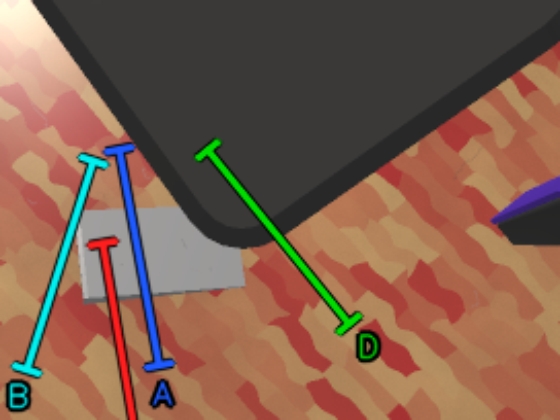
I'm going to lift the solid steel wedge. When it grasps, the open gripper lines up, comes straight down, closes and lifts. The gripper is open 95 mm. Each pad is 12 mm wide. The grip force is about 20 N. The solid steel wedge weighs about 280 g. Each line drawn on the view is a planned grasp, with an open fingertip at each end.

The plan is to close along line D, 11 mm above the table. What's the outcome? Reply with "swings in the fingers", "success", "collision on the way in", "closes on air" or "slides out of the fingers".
closes on air
